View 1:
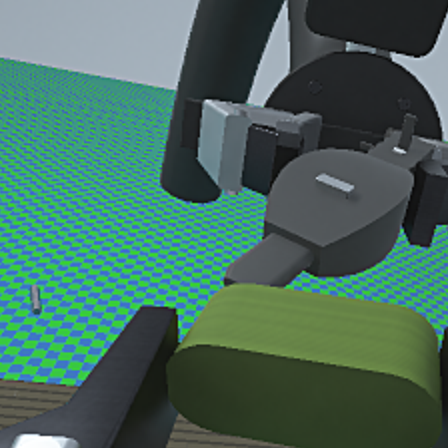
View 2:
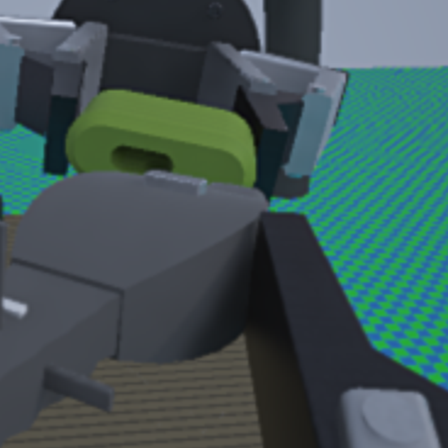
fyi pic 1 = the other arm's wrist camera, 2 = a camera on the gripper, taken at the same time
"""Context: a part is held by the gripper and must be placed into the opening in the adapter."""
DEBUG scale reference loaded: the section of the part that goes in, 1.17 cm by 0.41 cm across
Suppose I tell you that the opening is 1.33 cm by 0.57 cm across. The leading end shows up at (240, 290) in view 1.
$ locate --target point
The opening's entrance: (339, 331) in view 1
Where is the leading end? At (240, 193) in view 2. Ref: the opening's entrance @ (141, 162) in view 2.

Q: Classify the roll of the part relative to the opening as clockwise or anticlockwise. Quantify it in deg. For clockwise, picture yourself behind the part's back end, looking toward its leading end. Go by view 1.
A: 7° anticlockwise

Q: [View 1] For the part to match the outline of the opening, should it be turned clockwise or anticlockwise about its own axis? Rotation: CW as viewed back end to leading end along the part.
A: Clockwise

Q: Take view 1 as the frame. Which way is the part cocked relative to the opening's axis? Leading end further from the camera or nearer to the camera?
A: Further

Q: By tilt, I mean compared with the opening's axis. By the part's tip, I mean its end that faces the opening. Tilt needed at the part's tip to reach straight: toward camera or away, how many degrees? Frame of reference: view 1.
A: Toward, 12°

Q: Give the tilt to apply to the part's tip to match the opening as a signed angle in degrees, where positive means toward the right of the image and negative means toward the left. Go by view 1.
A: +17°

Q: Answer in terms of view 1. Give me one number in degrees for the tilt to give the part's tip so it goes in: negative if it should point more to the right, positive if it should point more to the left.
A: -17°

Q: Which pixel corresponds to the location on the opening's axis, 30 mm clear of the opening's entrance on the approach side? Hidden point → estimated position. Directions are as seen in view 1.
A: (357, 257)

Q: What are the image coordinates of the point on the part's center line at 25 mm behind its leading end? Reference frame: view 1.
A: (308, 234)

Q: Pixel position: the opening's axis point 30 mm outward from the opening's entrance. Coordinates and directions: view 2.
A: (119, 225)

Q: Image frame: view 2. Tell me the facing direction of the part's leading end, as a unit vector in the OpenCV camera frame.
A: [0.47, -0.13, 0.87]

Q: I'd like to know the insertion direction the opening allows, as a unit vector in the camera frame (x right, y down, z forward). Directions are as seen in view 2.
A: [0.16, -0.32, 0.93]

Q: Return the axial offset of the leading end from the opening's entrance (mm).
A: 8

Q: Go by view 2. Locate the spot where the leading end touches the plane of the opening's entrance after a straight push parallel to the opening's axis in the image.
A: (239, 178)

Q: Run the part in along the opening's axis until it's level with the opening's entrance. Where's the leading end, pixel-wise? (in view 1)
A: (227, 310)
